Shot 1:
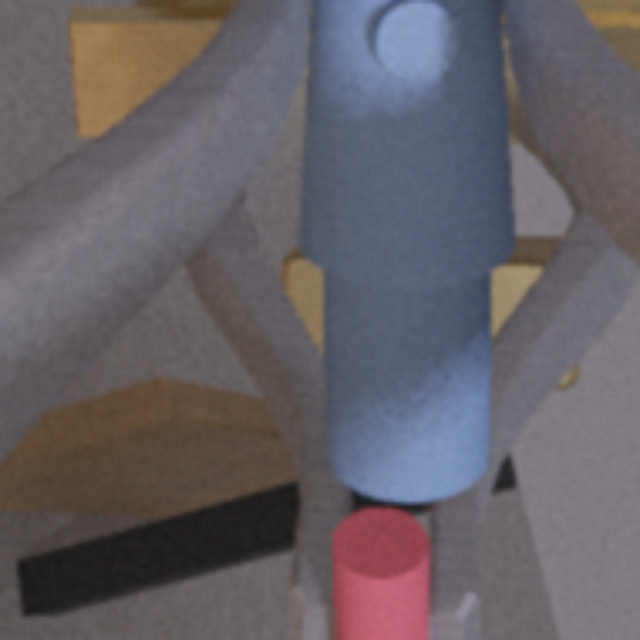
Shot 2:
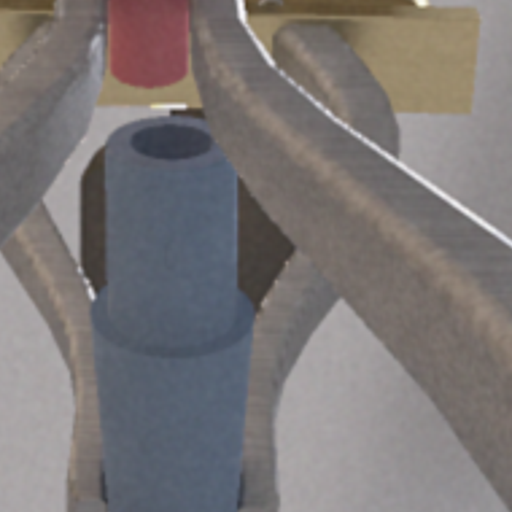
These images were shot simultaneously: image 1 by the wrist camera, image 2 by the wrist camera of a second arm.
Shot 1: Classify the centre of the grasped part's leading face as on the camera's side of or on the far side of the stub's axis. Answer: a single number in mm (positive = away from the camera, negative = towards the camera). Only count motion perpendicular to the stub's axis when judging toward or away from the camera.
2
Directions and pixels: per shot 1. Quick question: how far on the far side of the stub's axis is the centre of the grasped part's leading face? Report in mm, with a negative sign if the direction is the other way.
2
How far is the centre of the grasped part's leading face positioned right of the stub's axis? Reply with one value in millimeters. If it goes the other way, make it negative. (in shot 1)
3
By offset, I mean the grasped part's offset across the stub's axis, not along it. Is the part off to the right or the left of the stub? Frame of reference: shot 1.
It's off to the right.
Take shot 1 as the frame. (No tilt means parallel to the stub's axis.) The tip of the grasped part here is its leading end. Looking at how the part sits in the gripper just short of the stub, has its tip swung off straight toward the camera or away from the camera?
Its tip has swung 8.2° toward the camera.
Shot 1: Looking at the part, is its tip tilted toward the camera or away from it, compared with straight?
toward
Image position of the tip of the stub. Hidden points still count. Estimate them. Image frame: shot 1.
(380,542)
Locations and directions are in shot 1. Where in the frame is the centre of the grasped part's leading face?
(407,454)
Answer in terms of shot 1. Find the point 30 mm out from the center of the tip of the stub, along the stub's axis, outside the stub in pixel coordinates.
(376,277)
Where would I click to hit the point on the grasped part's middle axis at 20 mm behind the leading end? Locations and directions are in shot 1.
(406,260)
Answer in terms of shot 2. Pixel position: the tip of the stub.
(149,68)
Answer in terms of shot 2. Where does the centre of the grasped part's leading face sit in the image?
(171,141)
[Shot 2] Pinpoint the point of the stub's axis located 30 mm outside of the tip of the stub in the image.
(150,278)
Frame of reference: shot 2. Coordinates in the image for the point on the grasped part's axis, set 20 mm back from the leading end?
(171,294)
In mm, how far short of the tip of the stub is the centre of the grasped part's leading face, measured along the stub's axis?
9 mm
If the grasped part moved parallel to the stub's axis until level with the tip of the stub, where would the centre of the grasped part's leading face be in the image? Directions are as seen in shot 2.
(171,78)
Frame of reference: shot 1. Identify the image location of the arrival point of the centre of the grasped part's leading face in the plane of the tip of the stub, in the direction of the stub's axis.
(408,526)
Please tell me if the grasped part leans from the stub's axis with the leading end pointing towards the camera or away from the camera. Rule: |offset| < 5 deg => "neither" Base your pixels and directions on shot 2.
away
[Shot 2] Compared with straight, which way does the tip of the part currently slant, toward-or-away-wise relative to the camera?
Away from the camera
